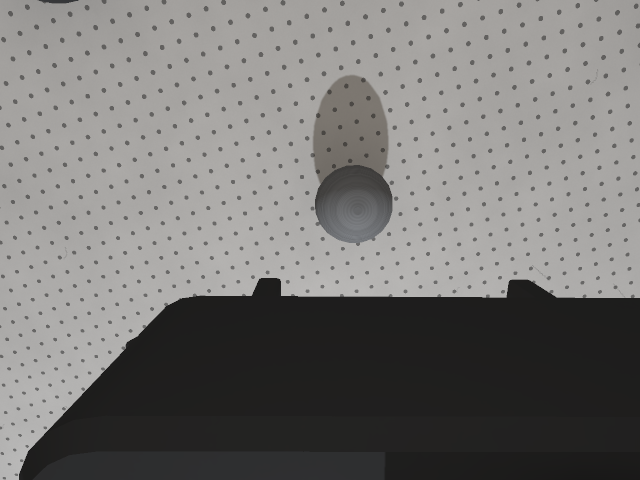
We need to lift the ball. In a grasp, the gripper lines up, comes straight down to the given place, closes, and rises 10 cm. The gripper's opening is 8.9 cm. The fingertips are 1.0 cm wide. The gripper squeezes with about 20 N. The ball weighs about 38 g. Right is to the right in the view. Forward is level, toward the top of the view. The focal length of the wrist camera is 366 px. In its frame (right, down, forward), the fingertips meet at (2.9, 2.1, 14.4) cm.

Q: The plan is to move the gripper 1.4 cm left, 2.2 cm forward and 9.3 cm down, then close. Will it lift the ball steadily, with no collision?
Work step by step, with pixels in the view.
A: Open fingertips: (271, 202) and (413, 203)
Their height above the table: 2.9 cm
Way in: clear.
The fingers overlap it by 2.1 cm from their tips.
Width at the pads: 4.7 cm
Once gripped, the pads press on it about 10° from head-on.
Weight: about 38 g
Center of mass: (353, 204), 0.2 cm horizontally from the middle of where it's gripped
The pads can hold that.
Answer: Yes.

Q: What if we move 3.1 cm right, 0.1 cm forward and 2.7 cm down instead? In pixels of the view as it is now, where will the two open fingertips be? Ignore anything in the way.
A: (352, 267) and (542, 268)

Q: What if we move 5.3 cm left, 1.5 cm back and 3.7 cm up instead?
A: (97, 386) and (389, 387)
